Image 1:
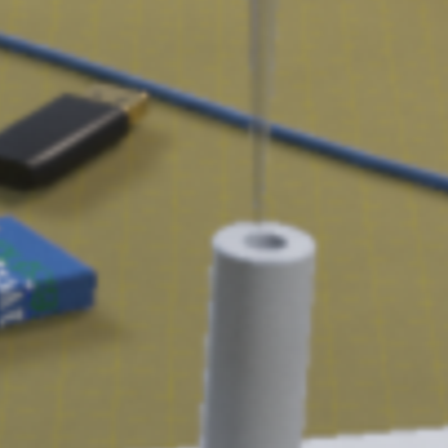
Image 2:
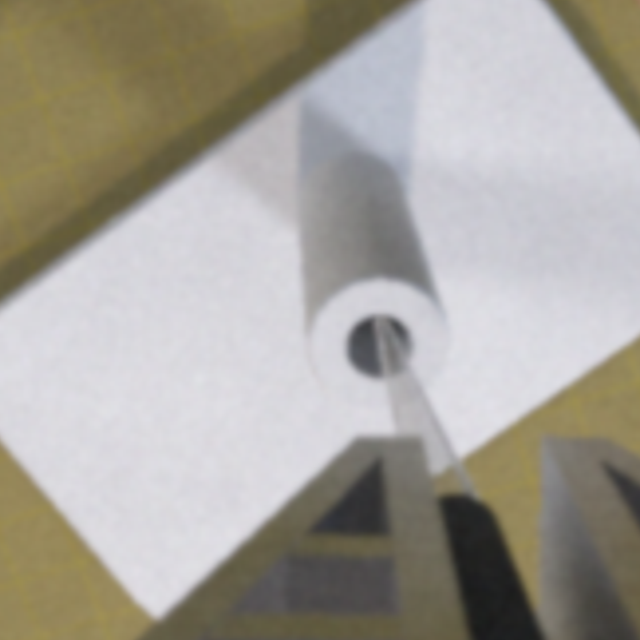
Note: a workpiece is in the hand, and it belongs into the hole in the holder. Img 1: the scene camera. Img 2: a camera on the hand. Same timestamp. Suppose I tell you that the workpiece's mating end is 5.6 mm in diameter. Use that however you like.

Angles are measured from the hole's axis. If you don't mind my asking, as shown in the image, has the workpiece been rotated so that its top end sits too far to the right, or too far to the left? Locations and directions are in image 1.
Its top end sits 3° too far to the left.

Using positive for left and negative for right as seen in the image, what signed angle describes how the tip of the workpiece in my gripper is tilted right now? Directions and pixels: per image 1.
-3°

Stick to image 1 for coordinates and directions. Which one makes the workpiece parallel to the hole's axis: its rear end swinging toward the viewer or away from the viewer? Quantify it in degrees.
away, 1 degree

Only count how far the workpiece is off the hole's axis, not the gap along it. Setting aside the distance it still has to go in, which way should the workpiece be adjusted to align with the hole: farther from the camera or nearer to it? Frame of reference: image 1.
Farther

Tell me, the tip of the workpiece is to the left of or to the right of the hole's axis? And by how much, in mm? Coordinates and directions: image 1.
left, 1.0 mm

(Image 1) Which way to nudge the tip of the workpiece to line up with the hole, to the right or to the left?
right
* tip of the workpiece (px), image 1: (258, 227)
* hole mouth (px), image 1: (264, 241)
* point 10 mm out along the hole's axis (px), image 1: (269, 175)
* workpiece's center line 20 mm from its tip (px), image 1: (261, 94)
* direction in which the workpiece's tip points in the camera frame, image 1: [-0.01, 0.98, 0.20]
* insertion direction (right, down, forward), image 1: [-0.06, 0.98, 0.20]
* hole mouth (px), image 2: (379, 346)
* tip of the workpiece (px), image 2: (380, 319)
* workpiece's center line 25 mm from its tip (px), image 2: (413, 418)
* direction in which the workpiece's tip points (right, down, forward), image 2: [-0.06, -0.20, 0.98]
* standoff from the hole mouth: 3.7 mm
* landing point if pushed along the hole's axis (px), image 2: (378, 306)
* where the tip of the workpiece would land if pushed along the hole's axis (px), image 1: (256, 252)

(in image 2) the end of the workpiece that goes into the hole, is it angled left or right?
left

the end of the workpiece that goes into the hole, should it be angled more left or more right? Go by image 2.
right

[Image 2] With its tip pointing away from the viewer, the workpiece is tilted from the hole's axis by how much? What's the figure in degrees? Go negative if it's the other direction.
+1

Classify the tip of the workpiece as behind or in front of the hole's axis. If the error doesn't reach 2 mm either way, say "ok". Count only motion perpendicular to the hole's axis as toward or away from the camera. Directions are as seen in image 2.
in front

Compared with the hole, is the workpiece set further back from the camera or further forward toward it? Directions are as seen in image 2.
Further forward
